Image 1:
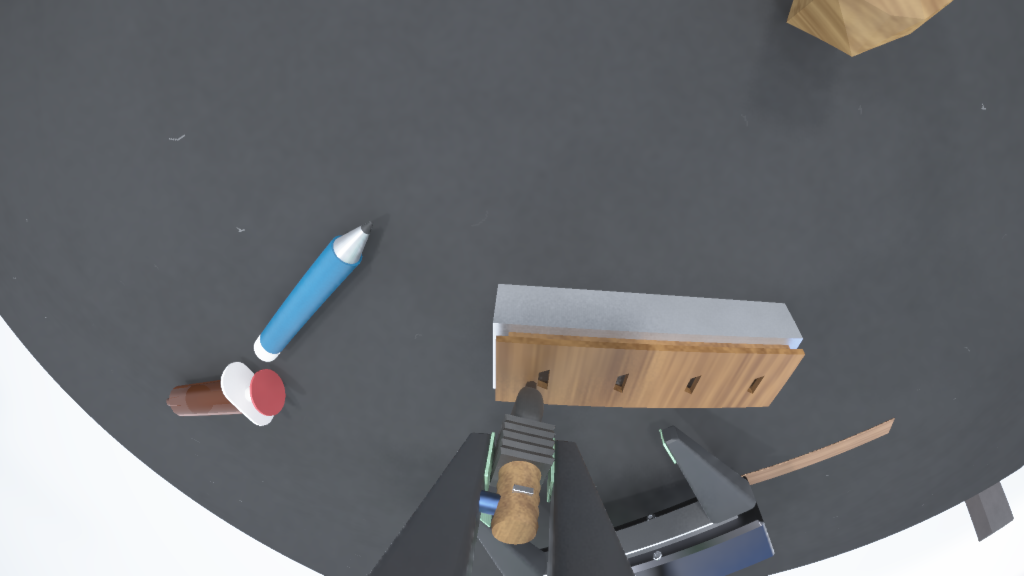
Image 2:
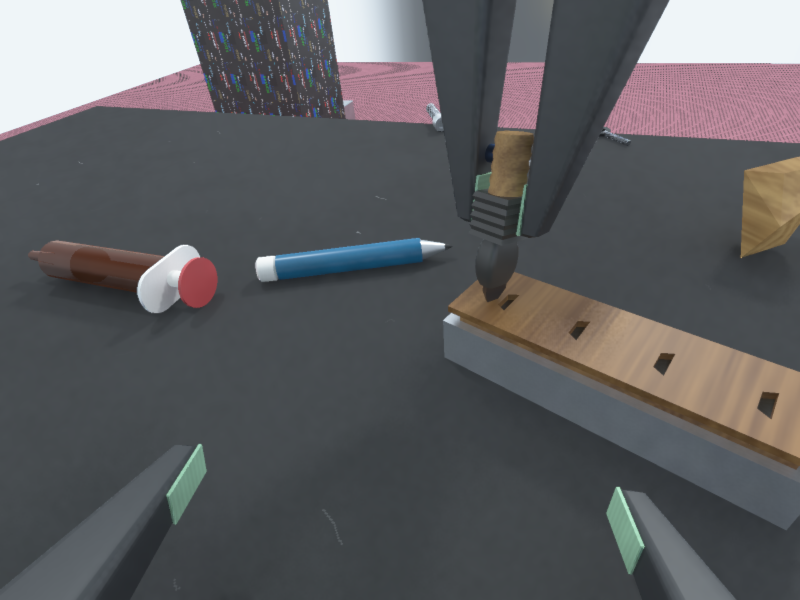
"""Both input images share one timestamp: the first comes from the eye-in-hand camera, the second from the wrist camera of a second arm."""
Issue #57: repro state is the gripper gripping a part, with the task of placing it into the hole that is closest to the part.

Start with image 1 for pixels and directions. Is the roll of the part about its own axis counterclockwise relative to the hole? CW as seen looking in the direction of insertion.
No
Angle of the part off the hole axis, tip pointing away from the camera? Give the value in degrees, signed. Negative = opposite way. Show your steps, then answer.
If it were straight, the part would be seen about 53° from end-on
It's seen about 40° from end-on
Its tail end leans 53 - 40 = 13° toward the camera, so its tip points away from the camera
Answer: 13
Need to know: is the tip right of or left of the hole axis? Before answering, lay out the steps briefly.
Tip at (528, 386), hole at (543, 379)
Gap along the axis ≈ 0.7 mm
Pushed straight in, it lands at (528, 384)
Its miss has a component of 14.8 px left
Scale that way ≈ 3.13 px/mm
Offset = 14.8 / 3.13 = 4.7 mm
Answer: Left
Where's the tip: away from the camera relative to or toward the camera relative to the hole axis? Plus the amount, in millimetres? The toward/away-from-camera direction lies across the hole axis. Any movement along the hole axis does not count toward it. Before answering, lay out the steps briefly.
Image 1: tip at (528, 386), hole at (543, 379)
Image 2: tip at (491, 299), hole at (507, 301)
Let g be the gap along the axis, d the offset away from image 1's camera, and s the offset to the right in image 1
s ≈ -4.7 mm
In image 1 it looks 2.3 mm out along the axis: 0.79 g + 0.61 d + 0.01 s = 2.3
In image 2 it looks 0.1 mm out along the axis: 0.79 g - 0.56 d - 0.26 s = 0.1
Solving: g = 0.7 mm, d = 3.0 mm
Answer: Away, 3.0 mm
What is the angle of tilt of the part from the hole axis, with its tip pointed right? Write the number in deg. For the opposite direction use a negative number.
1
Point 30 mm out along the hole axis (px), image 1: (541, 464)
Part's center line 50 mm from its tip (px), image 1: (515, 517)
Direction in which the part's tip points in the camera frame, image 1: [0.08, -0.45, 0.89]
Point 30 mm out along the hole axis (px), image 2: (513, 223)
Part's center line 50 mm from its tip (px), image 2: (512, 148)
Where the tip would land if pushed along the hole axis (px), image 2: (491, 301)
